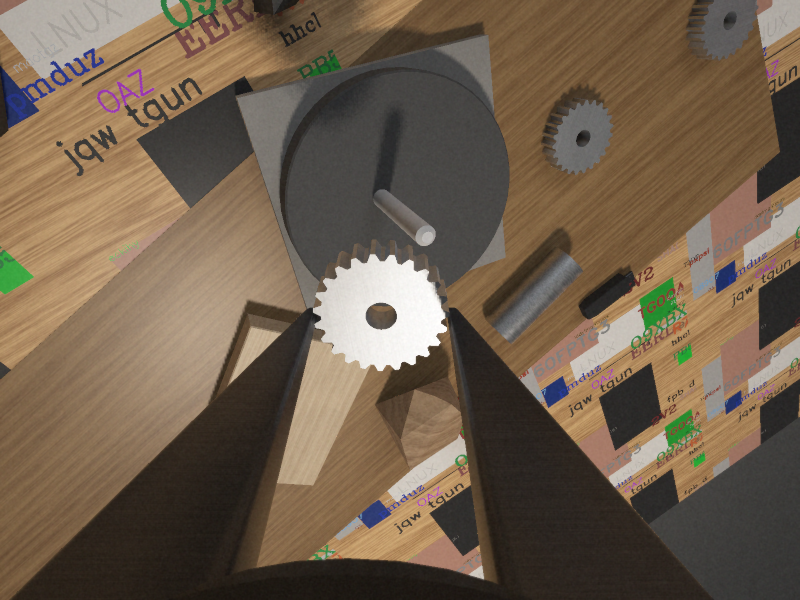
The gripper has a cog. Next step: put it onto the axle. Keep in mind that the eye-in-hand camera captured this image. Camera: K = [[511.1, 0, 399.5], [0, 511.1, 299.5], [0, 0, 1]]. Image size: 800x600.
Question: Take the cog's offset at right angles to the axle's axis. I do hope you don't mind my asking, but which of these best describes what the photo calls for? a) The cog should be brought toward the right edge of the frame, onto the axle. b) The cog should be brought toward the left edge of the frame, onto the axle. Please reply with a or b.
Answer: a

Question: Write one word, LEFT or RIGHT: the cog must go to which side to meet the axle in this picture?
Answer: RIGHT

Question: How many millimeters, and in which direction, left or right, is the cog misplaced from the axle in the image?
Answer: 30 mm, left

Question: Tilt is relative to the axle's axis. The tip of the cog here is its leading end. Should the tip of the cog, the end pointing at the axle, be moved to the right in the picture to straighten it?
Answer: No

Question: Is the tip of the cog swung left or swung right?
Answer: It's swung right.

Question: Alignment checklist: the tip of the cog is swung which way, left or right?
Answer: right

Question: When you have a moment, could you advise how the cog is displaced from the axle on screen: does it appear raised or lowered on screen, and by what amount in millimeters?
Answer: Lowered, 4 mm
